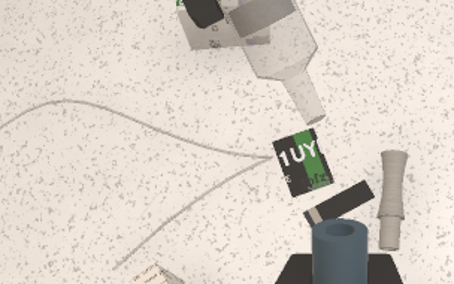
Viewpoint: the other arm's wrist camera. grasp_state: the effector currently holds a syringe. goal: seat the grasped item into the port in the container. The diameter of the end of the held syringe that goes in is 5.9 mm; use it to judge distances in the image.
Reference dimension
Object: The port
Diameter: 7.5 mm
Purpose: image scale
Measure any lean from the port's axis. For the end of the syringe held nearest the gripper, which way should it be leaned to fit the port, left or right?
right

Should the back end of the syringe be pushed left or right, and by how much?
Right, 25.0°

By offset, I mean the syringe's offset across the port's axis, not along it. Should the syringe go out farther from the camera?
Yes

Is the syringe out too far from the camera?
No
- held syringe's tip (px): (316, 119)
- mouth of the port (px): (339, 229)
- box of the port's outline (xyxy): [324, 223, 354, 236]
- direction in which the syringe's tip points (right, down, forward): [0.42, 0.84, 0.34]
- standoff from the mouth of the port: 29.4 mm
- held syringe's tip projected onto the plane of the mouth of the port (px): (319, 242)
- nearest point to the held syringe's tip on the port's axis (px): (338, 111)
